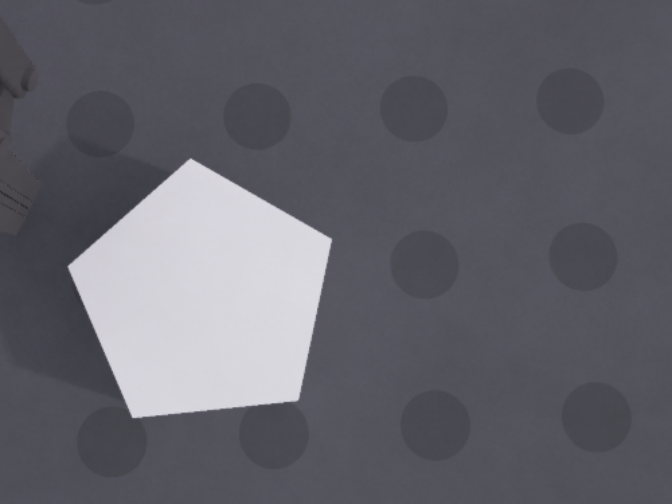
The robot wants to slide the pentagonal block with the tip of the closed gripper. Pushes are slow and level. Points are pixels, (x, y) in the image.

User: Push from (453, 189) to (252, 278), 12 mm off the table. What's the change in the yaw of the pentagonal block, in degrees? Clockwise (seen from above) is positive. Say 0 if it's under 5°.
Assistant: 0
